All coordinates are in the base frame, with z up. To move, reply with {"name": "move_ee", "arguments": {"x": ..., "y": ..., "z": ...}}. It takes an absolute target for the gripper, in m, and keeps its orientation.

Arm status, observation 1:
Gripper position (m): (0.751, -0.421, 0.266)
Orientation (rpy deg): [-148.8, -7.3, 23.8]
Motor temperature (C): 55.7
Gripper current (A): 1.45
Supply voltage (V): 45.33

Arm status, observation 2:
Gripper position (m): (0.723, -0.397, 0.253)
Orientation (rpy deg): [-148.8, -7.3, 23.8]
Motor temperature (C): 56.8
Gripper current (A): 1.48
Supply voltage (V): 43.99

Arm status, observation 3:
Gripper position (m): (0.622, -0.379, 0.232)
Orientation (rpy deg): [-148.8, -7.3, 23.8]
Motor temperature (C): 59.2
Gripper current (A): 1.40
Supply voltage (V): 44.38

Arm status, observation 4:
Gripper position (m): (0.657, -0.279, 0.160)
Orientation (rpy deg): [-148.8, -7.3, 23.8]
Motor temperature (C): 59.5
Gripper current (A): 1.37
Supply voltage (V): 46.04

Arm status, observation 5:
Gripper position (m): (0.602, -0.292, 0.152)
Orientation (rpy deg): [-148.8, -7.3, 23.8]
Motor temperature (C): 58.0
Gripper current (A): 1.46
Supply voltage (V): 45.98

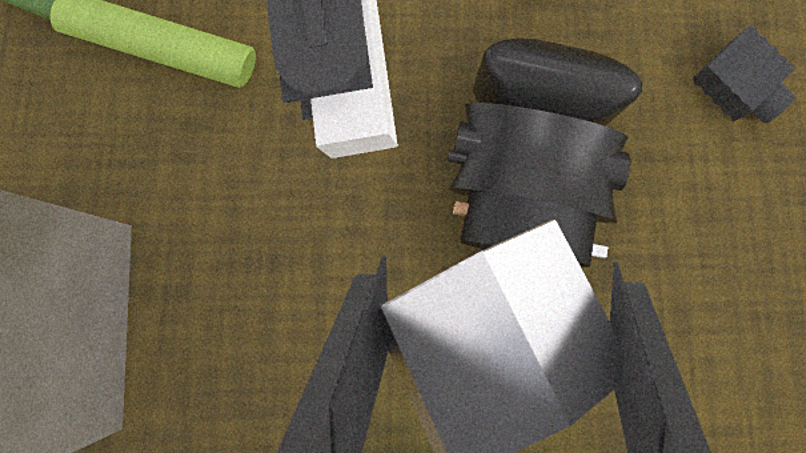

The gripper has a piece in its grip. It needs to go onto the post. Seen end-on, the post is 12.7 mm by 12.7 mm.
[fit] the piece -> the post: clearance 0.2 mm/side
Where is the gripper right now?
(0.602, -0.292, 0.152)
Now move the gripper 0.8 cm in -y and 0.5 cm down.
{"name": "move_ee", "arguments": {"x": 0.602, "y": -0.300, "z": 0.147}}
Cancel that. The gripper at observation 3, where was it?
(0.622, -0.379, 0.232)
